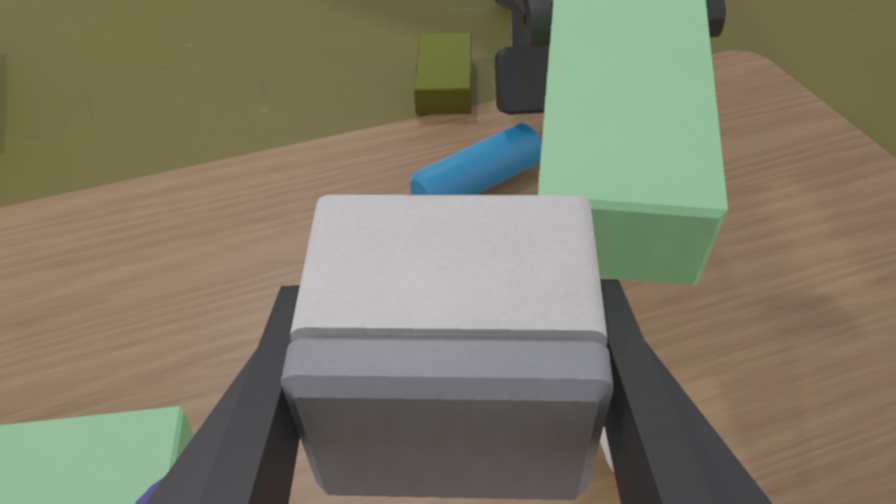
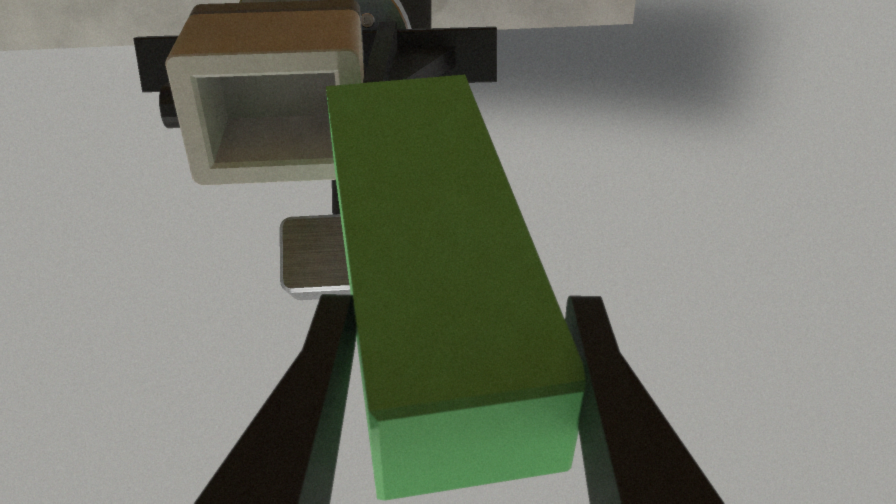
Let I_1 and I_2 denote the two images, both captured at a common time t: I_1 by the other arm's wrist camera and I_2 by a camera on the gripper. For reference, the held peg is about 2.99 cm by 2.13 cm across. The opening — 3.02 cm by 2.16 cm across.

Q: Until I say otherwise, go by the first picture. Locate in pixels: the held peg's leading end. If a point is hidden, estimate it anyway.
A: (622, 247)
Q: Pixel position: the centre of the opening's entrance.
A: (454, 264)
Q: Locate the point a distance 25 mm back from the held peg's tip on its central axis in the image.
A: (621, 142)
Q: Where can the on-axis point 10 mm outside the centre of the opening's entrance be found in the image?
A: (456, 220)
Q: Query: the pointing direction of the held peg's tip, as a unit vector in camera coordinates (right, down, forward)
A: [-0.13, 0.80, -0.58]
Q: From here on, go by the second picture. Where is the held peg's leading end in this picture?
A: (397, 120)
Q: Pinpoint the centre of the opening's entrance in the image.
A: (271, 121)
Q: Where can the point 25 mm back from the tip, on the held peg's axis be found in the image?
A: (414, 186)
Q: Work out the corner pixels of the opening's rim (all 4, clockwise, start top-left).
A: (195, 79), (334, 74), (342, 159), (213, 165)
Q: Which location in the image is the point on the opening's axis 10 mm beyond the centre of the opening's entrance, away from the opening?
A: (267, 142)
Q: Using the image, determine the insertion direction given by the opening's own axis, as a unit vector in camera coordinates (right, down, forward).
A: [-0.08, -0.60, 0.80]
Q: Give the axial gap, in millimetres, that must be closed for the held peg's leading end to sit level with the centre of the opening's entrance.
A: 6 mm
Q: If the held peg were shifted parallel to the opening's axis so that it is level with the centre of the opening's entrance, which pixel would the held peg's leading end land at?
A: (396, 109)
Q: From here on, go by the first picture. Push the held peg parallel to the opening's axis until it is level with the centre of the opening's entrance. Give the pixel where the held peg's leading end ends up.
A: (626, 272)
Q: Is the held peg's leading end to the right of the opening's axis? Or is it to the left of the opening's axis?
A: Right
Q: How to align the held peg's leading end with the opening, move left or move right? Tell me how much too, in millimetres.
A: 28 mm left
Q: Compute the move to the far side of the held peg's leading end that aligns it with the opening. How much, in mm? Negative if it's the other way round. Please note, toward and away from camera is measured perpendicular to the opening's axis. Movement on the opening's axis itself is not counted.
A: -5
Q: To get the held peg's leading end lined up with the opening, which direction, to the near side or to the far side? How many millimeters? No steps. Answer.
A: 5 mm to the near side
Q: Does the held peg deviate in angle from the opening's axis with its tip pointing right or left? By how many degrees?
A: 6° left
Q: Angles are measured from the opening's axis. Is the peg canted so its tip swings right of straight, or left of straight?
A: Left
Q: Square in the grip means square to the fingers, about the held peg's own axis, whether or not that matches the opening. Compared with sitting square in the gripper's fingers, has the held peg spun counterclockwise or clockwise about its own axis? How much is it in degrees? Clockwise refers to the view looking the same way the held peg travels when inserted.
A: 1° clockwise
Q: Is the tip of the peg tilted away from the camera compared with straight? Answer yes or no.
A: yes
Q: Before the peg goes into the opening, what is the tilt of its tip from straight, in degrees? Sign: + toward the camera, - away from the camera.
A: -4°
